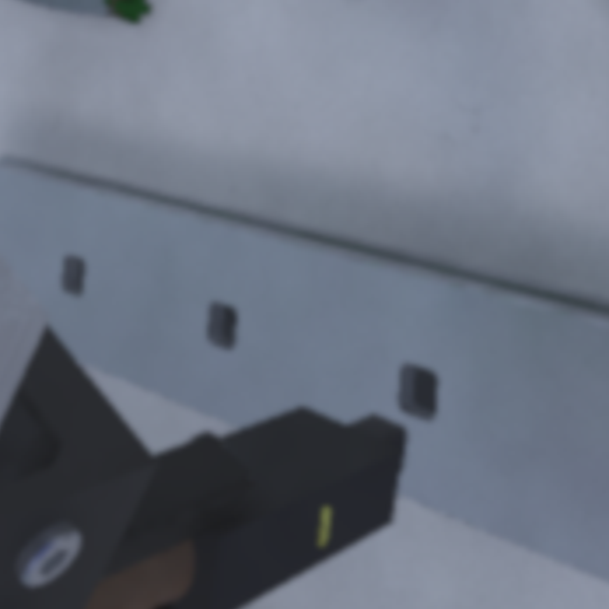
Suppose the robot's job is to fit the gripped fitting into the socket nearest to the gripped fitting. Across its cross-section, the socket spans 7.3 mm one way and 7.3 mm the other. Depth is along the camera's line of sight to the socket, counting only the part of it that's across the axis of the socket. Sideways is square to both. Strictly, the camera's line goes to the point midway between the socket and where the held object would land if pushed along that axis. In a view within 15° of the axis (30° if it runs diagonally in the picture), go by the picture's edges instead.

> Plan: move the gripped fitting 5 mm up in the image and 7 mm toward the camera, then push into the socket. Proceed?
Not yet. That move goes the wrong way. Tilt the gripped fitting's tail end 4° away from the camera, pivoting on its leading end. Turn it 5° counterclockwise, as seen from its tail end. Move the gripped fitting 5 mm up in the image and 7 mm away from the camera. Then slide it straight in.
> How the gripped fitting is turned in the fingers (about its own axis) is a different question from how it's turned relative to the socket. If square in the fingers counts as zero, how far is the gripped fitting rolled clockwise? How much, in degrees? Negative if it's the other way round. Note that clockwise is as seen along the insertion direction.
-23
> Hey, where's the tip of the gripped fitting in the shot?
[386, 443]
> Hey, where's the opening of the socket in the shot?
[417, 391]
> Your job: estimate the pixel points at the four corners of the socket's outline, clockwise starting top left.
[400, 359], [439, 372], [435, 424], [396, 410]
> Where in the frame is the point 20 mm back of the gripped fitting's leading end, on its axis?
[281, 492]
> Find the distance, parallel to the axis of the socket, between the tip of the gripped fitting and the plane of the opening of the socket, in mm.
17 mm
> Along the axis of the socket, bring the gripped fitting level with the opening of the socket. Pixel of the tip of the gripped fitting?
[466, 411]
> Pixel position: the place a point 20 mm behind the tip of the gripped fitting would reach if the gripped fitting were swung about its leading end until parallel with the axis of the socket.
[271, 489]
